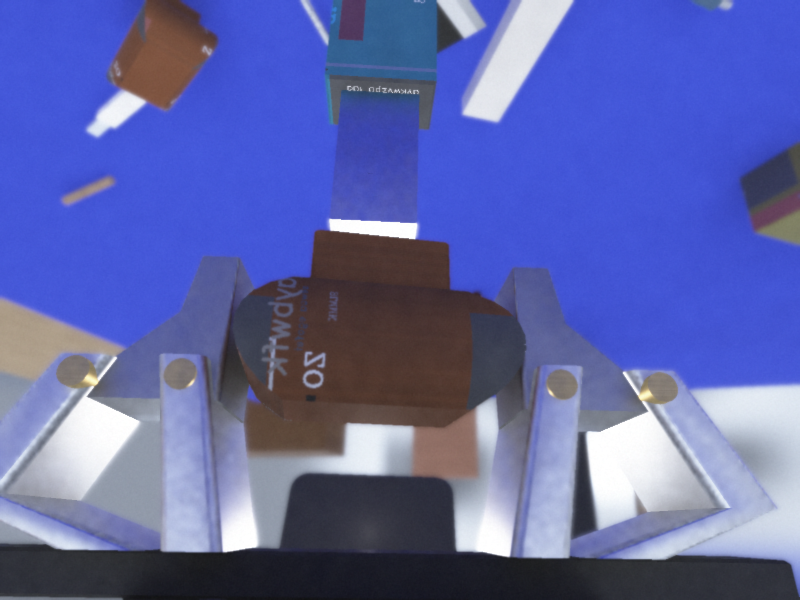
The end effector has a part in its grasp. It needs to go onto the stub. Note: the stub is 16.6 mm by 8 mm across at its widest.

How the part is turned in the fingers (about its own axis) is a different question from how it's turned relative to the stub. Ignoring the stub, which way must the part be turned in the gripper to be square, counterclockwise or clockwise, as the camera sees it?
It must be turned counterclockwise in the gripper.
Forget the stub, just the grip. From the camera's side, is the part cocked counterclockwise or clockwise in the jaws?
clockwise
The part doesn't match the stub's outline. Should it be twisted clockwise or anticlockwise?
anticlockwise
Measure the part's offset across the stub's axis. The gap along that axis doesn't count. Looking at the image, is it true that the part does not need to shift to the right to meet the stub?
Yes
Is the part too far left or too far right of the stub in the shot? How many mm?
Right, 1.1 mm
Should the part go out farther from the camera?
Yes
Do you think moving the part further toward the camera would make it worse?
Yes
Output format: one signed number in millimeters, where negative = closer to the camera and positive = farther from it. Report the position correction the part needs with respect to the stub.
2.0
